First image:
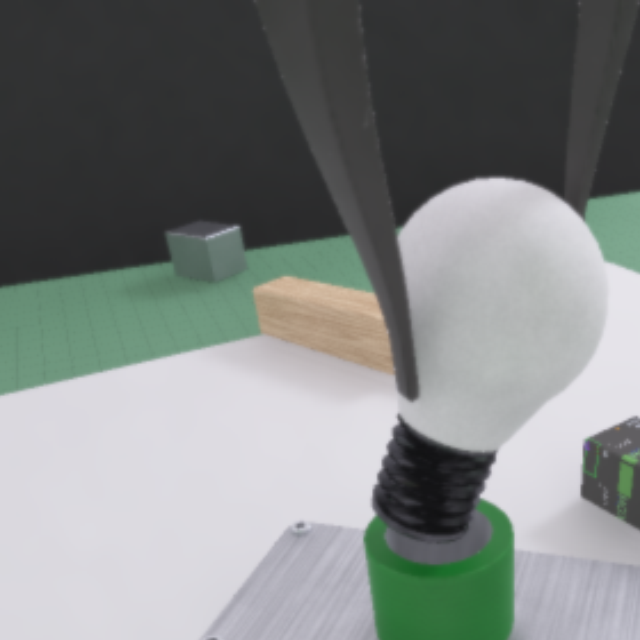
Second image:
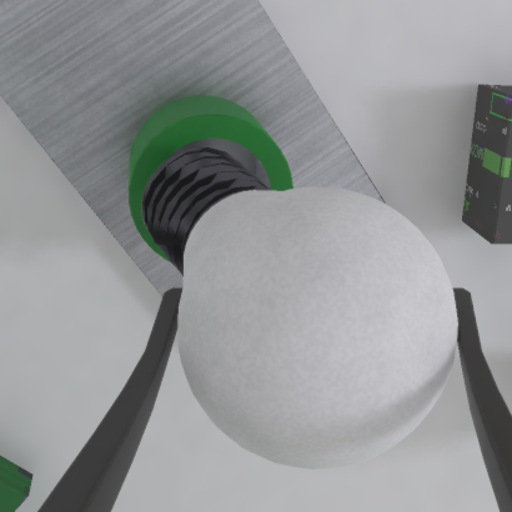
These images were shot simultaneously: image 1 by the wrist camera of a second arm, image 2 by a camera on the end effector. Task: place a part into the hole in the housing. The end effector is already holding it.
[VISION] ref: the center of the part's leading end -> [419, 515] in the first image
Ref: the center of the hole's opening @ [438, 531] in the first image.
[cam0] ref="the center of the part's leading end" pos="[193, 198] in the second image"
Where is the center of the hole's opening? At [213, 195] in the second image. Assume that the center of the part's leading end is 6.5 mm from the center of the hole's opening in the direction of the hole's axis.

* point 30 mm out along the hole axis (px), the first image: [431, 426]
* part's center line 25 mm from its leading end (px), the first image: [450, 427]
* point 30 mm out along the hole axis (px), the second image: [226, 234]
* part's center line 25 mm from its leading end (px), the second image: [242, 247]
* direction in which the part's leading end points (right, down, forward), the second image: [-0.54, -0.42, 0.73]
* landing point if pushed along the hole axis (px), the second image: [191, 190]
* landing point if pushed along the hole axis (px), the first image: [420, 537]

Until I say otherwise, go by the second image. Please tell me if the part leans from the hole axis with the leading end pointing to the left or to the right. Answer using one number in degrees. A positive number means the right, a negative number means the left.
-15

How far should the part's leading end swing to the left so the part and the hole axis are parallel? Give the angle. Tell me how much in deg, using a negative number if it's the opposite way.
-15

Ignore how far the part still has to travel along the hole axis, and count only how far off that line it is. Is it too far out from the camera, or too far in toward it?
Too far in toward the camera, 2 mm.

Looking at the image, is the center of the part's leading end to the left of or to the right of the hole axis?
left

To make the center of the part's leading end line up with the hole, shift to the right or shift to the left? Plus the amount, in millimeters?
4 mm right

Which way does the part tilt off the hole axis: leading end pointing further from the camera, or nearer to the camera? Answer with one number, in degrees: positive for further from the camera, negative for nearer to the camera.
-15

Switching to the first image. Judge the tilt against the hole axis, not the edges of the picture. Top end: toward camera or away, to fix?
toward

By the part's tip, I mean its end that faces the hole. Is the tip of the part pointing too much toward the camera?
Yes
